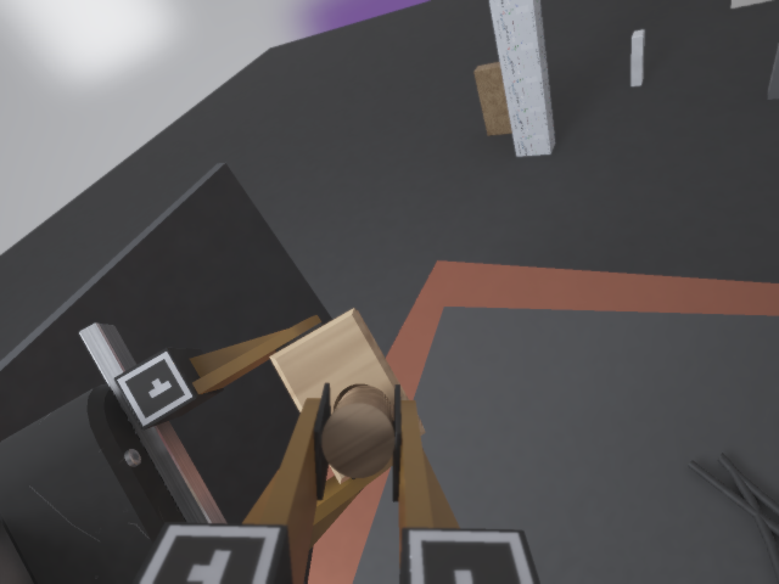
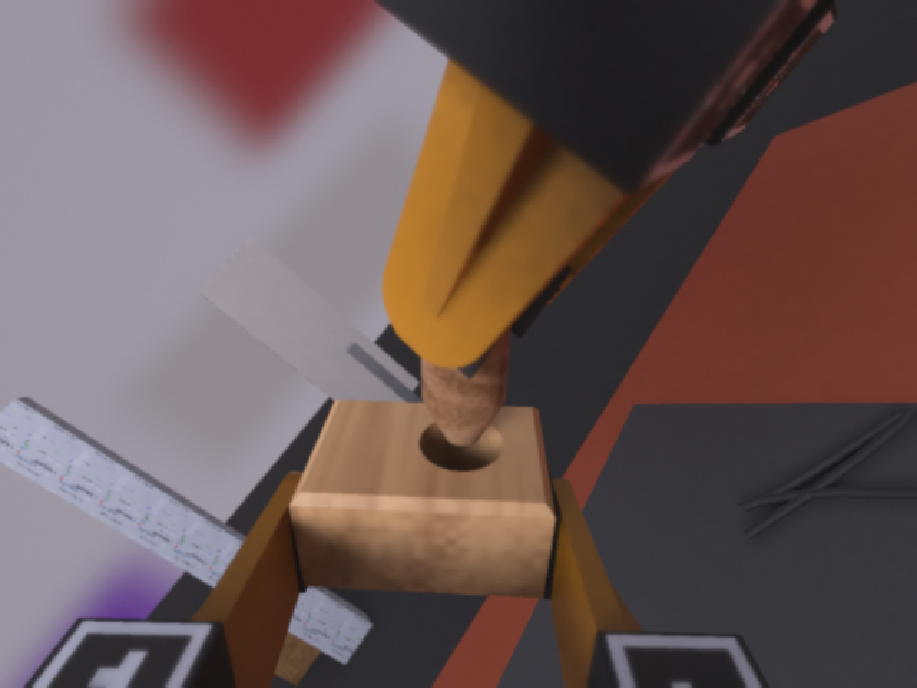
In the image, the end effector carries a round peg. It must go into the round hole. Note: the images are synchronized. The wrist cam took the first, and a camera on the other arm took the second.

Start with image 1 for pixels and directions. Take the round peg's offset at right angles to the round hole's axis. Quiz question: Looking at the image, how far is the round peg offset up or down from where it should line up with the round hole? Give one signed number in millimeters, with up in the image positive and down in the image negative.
+0.9 mm
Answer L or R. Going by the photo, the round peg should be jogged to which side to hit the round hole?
L
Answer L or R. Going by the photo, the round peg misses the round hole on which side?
R
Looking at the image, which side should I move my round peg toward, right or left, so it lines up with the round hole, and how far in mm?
Left, 1.9 mm
